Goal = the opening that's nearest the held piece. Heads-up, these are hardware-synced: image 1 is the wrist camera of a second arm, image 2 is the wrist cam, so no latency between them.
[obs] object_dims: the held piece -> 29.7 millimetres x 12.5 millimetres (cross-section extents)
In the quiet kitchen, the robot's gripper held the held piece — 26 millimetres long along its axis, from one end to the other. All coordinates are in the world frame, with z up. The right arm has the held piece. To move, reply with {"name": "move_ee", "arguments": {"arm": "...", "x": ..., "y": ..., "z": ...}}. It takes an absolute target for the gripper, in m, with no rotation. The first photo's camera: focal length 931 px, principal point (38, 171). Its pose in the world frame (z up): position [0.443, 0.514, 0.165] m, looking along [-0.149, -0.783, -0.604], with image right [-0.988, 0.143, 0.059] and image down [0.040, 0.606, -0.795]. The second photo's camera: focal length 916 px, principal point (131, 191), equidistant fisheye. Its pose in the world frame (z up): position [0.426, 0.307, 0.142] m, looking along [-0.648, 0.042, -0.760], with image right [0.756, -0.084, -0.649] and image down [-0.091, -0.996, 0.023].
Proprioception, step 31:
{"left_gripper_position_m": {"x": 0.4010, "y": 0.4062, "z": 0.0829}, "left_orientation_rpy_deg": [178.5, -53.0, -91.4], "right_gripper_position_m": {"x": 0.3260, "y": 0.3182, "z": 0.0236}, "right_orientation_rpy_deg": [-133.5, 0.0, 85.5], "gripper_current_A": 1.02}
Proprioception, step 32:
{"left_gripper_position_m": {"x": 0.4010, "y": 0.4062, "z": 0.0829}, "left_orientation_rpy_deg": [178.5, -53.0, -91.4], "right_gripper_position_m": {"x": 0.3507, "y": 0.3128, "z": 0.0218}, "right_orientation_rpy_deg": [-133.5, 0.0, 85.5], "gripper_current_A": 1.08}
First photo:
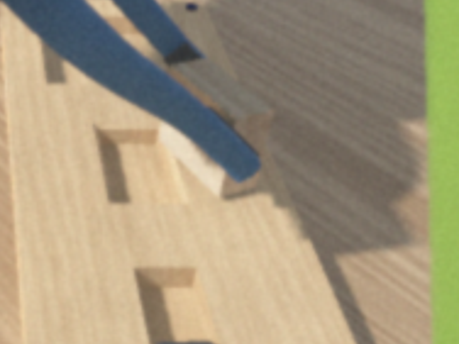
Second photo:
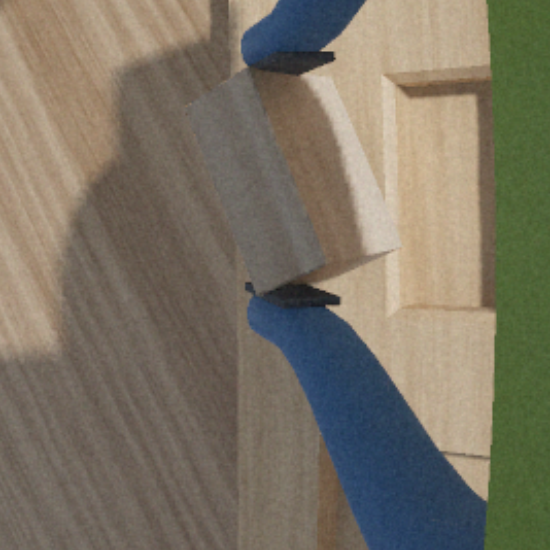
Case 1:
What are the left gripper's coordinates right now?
{"x": 0.4010, "y": 0.4062, "z": 0.0829}
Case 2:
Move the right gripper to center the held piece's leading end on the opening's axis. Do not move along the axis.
{"name": "move_ee", "arguments": {"arm": "right", "x": 0.3692, "y": 0.3080, "z": 0.0218}}
